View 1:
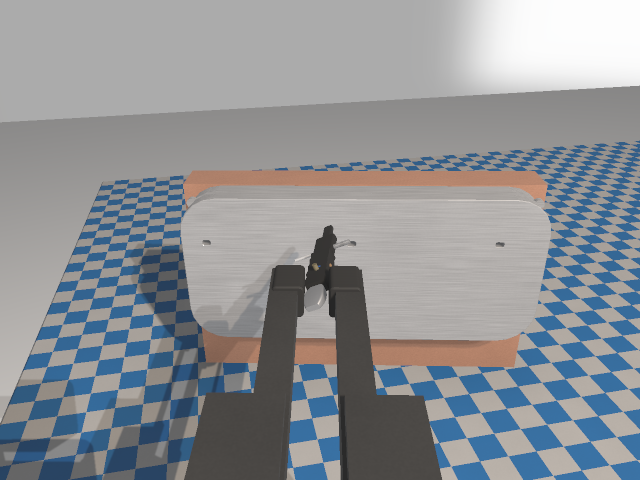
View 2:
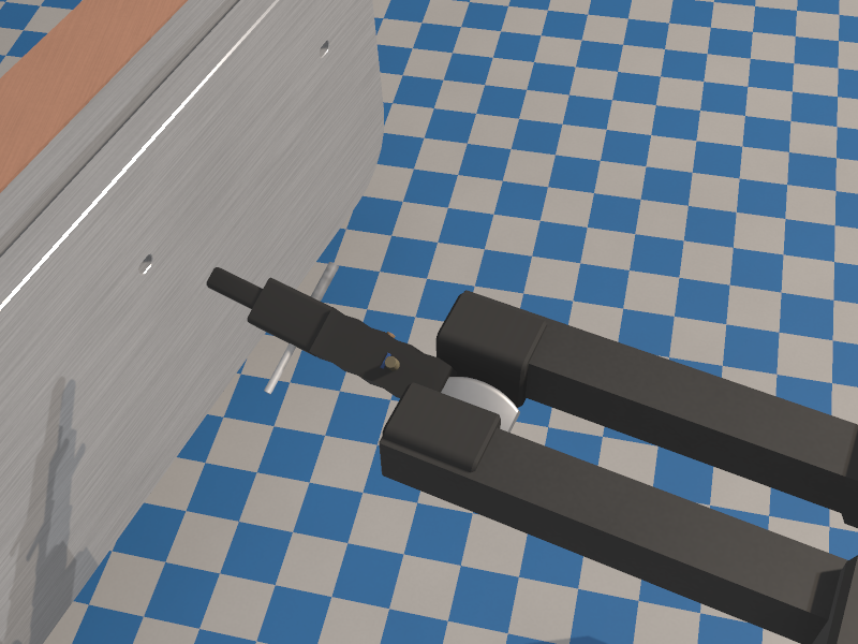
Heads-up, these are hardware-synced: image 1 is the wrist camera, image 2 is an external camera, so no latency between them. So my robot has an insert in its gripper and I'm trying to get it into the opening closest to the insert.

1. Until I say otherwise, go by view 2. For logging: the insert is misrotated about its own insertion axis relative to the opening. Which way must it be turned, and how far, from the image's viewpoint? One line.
clockwise 24 degrees
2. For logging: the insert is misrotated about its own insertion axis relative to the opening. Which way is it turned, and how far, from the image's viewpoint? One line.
counterclockwise 24 degrees
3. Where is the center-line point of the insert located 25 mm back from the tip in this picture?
(334, 337)
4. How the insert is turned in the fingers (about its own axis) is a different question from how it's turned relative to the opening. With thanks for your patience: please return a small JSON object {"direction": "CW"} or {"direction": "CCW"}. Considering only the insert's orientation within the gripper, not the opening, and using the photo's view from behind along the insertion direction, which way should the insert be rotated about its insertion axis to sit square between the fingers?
{"direction": "CW"}
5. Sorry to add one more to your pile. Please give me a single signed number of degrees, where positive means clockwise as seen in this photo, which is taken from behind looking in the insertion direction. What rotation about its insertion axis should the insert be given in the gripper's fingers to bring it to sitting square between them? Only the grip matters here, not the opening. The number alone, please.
26
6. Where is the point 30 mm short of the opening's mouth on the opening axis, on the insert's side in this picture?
(273, 314)
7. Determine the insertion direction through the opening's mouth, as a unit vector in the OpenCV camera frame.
[-0.89, -0.33, 0.31]
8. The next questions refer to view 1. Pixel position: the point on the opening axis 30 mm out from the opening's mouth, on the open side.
(352, 274)
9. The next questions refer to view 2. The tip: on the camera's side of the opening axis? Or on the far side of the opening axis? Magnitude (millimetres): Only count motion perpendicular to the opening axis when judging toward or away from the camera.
24.3 mm to the camera's side
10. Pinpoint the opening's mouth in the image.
(146, 264)
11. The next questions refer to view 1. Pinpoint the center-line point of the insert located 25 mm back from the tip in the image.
(322, 258)
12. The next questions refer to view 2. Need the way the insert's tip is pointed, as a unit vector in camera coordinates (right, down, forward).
[-0.86, -0.41, 0.31]
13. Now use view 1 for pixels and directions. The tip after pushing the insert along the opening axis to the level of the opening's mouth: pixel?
(330, 202)
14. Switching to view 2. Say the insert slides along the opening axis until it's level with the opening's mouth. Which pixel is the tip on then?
(81, 226)
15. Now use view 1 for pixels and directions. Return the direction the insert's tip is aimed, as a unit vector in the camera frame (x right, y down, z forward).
[0.11, -0.48, 0.87]
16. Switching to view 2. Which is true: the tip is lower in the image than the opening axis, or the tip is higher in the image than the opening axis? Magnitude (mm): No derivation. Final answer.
2.3 mm higher
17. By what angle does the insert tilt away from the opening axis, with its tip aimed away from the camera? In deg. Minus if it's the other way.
0
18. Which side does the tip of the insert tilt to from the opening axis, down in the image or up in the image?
Up
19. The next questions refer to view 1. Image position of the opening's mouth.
(351, 243)
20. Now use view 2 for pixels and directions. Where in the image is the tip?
(212, 277)
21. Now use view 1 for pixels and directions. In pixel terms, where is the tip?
(328, 228)
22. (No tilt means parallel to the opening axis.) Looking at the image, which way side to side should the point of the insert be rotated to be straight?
Left
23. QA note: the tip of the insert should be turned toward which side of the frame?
Left
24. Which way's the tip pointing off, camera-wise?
Toward the camera.
